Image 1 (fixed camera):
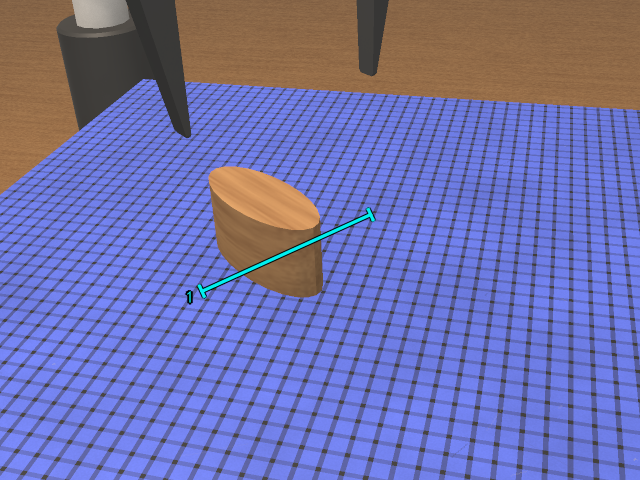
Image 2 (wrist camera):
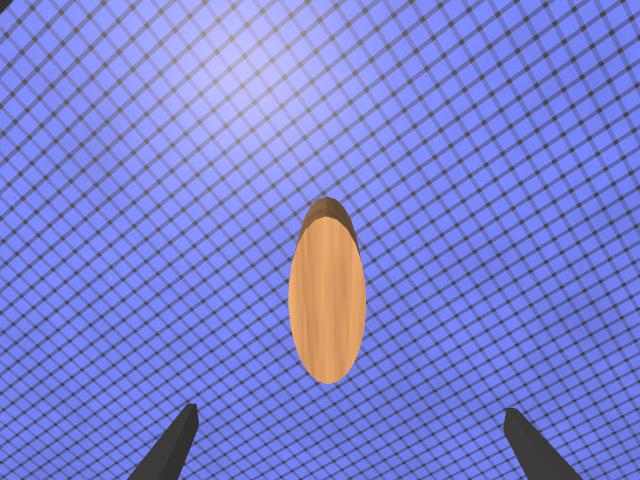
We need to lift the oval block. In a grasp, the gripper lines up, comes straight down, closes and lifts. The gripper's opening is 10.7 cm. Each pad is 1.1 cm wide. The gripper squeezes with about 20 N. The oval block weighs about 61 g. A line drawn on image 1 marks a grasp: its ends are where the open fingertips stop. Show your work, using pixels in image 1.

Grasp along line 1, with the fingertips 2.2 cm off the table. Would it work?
Open fingertips: [201, 291] and [370, 214]
Way in: clear.
The fingers overlap it by 1.9 cm from their tips.
Width at the pads: 2.9 cm
Once gripped, the pads press on it about 20° from head-on.
Weight: about 61 g
Center of mass: [264, 228], 2.9 cm horizontally from the middle of where it's gripped
The pads can hold that.
Answer: Yes.
